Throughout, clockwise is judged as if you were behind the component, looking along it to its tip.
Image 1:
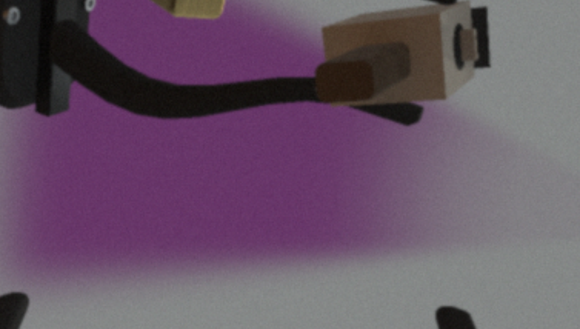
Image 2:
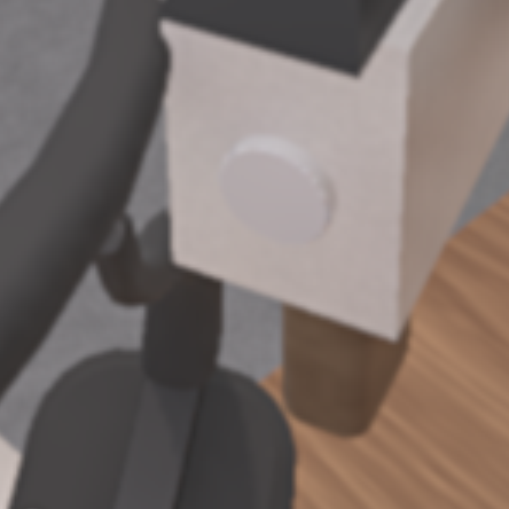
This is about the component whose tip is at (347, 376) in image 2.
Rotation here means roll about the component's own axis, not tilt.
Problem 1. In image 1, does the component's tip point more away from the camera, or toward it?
Toward
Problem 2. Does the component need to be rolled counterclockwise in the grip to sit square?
Yes
